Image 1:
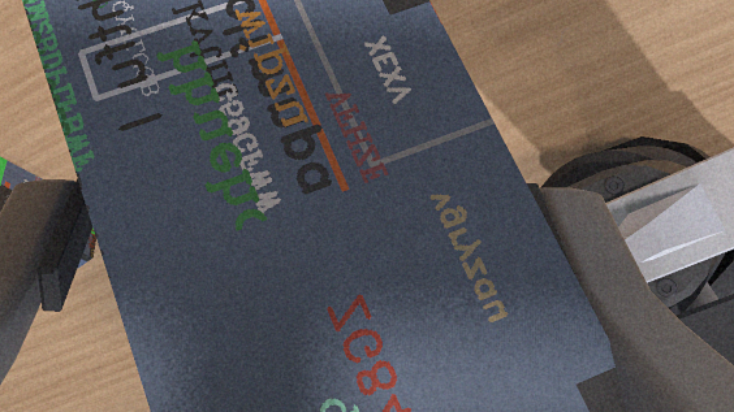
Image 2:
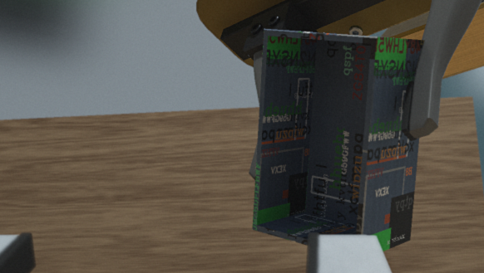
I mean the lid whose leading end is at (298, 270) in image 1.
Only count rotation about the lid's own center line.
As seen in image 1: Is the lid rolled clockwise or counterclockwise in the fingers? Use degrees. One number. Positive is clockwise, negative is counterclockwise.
-22.7

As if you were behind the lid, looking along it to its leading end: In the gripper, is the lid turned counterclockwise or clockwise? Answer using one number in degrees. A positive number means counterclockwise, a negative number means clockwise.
22.7

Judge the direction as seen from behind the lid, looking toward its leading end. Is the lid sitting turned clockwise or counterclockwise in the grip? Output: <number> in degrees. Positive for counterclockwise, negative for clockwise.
22.7

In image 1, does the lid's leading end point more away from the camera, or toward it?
Away
